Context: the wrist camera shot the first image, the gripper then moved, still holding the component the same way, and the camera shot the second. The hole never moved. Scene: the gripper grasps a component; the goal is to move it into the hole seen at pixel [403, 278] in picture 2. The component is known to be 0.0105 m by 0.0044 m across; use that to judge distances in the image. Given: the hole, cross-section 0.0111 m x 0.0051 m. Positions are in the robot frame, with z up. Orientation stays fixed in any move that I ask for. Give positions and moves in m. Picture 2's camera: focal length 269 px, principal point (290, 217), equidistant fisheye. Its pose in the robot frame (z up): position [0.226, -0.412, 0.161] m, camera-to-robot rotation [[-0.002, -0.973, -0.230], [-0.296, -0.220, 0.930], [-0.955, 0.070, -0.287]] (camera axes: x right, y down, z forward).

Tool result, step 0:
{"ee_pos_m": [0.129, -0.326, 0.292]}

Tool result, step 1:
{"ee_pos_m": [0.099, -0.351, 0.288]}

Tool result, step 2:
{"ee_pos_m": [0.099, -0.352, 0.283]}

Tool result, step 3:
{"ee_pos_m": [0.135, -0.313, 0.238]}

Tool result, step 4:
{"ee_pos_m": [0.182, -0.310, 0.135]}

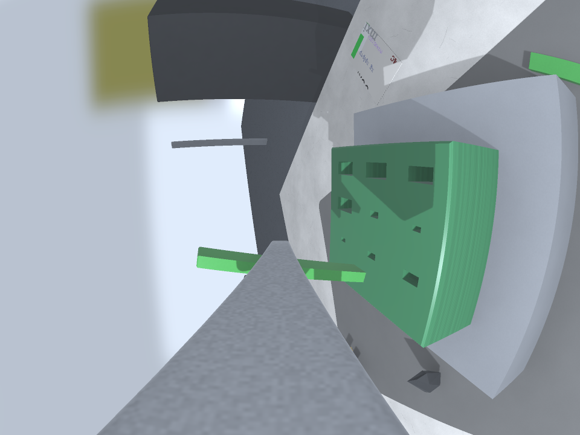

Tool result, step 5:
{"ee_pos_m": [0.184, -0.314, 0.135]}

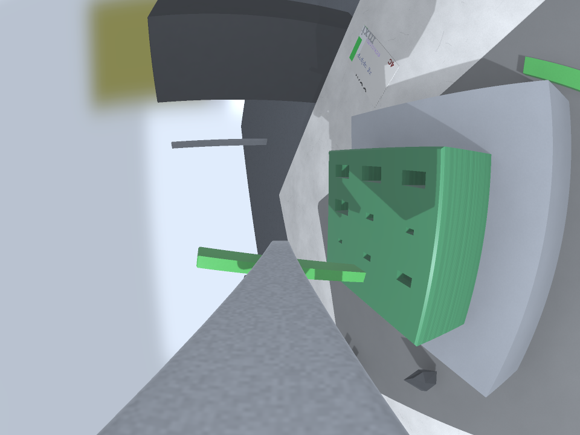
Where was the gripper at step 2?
[0.099, -0.352, 0.283]

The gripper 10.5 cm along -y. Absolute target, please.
[0.184, -0.419, 0.135]
